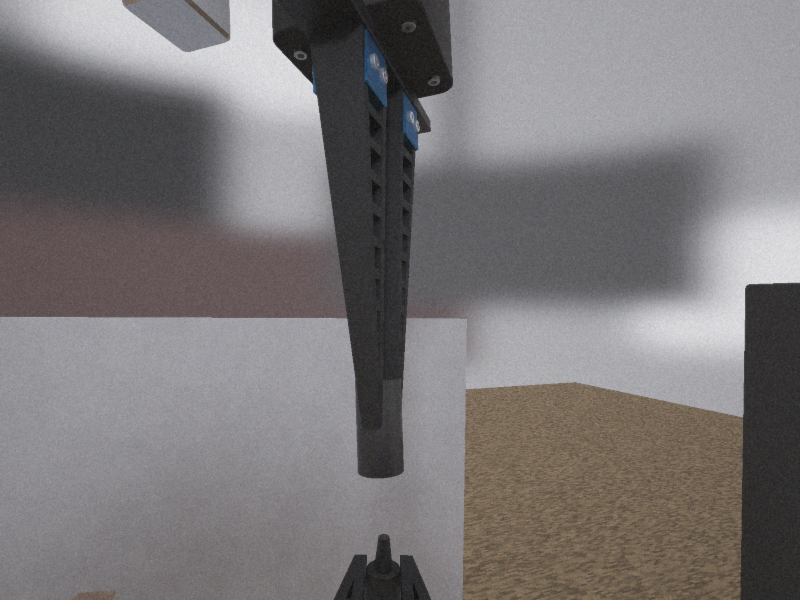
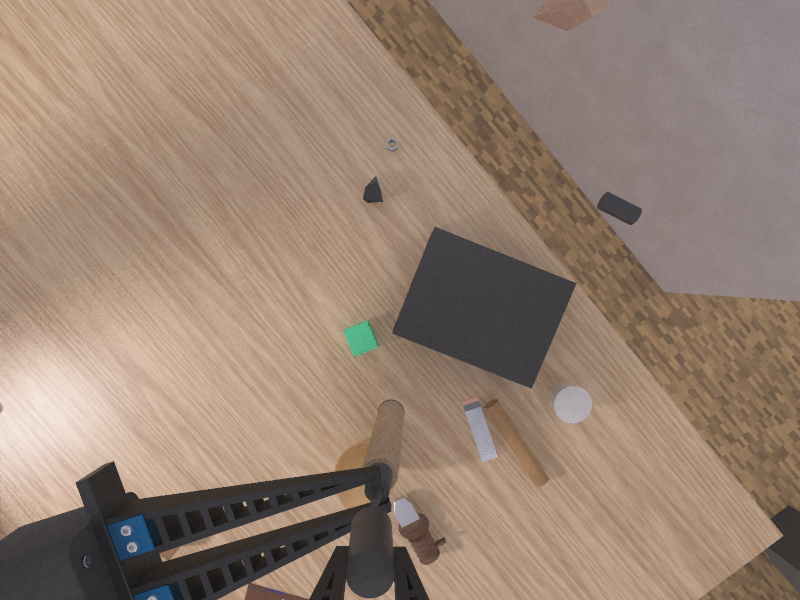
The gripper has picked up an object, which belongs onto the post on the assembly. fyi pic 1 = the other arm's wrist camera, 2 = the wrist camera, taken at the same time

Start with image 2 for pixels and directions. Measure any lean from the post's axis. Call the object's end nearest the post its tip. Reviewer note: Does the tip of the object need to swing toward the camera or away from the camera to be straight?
The tip needs to swing 6° toward the camera.
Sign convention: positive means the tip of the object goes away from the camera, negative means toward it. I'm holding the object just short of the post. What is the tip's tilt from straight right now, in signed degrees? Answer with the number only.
6
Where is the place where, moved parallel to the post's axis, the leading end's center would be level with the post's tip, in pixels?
x=376, y=498
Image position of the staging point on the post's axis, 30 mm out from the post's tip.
x=367, y=543
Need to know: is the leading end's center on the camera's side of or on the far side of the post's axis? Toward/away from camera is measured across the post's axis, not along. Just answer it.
Camera's side
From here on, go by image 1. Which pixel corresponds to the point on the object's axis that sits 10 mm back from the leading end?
x=380, y=442
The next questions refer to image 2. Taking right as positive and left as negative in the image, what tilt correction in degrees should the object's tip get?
4°
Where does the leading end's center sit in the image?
x=371, y=527
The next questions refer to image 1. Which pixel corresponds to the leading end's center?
x=380, y=471
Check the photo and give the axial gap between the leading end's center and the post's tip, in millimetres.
22.3 mm
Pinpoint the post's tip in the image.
x=383, y=536
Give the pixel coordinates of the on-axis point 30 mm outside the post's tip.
x=385, y=451
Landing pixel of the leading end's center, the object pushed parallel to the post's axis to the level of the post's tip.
x=379, y=534
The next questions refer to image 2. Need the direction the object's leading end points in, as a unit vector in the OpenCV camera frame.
[-0.04, 0.00, 1.00]
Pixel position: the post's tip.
x=374, y=502
